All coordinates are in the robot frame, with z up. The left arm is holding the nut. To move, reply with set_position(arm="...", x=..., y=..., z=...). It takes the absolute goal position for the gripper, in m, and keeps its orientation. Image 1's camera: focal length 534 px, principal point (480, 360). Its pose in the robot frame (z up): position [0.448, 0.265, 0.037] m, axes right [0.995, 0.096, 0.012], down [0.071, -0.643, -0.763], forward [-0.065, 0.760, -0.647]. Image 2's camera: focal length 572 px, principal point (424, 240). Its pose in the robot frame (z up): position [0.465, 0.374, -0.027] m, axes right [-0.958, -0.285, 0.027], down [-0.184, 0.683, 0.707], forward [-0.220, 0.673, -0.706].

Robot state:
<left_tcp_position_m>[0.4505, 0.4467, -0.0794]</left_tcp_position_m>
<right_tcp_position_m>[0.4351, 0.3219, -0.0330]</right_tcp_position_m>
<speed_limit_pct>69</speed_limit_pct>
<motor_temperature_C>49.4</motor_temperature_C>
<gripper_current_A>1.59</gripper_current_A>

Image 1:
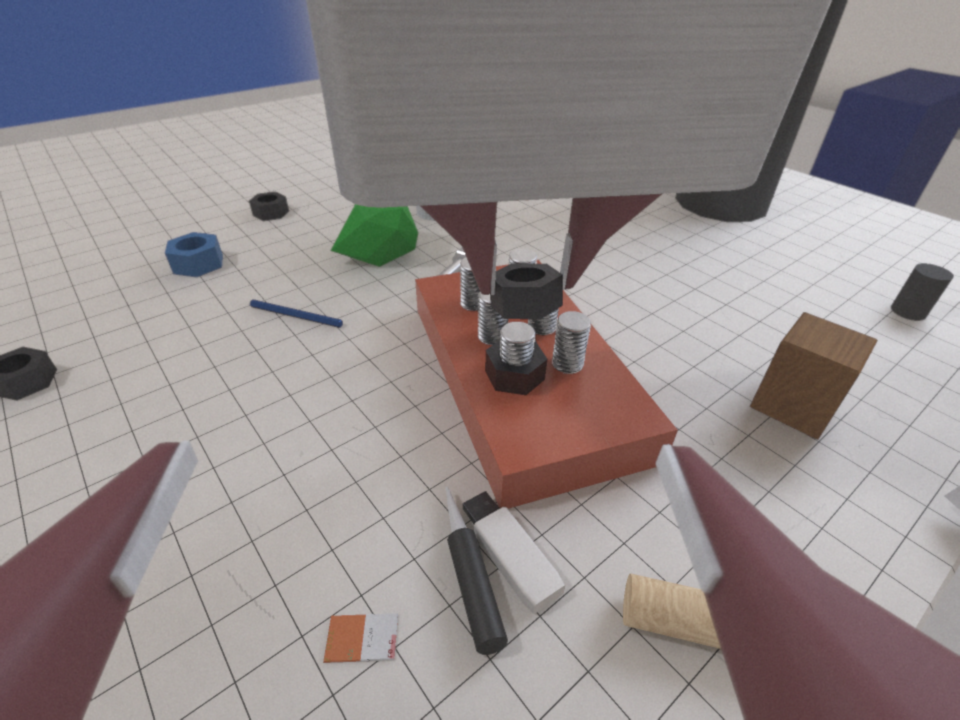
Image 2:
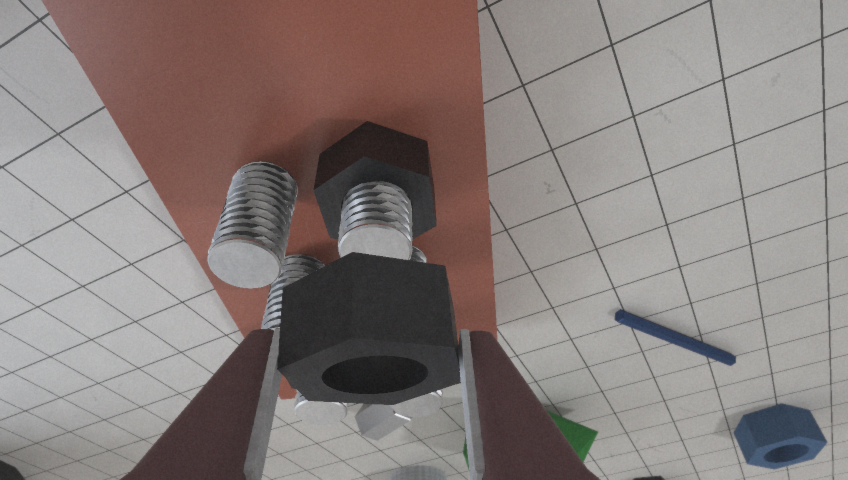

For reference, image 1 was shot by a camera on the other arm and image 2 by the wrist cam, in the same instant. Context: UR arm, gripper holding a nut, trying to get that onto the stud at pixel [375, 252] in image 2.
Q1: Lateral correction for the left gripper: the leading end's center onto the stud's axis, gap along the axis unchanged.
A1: set_position(arm="left", x=0.4479, y=0.4596, z=-0.0794)
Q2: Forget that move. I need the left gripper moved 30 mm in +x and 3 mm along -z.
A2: set_position(arm="left", x=0.4805, y=0.4467, z=-0.0824)
